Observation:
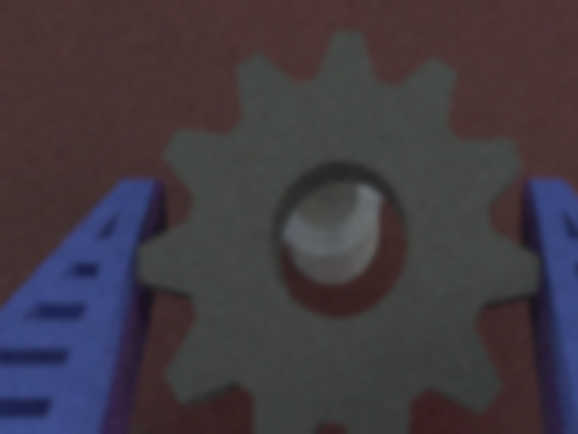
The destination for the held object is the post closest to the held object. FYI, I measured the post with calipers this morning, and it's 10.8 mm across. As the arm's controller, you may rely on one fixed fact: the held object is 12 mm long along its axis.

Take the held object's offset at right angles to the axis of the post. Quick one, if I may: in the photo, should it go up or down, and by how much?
Up, 5.6 mm
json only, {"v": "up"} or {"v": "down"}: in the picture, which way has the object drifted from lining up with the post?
{"v": "down"}
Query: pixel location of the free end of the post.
[325, 191]
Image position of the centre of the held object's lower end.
[343, 252]
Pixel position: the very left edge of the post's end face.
[291, 191]
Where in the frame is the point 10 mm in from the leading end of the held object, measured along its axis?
[340, 239]
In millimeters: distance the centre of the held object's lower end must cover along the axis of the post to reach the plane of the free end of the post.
Hard to tell from nearly end-on: roughly 0 to 7 mm. A side view would settle it.
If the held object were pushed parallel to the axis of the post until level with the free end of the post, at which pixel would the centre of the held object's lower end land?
[344, 256]
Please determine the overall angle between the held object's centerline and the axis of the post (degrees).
1 degree
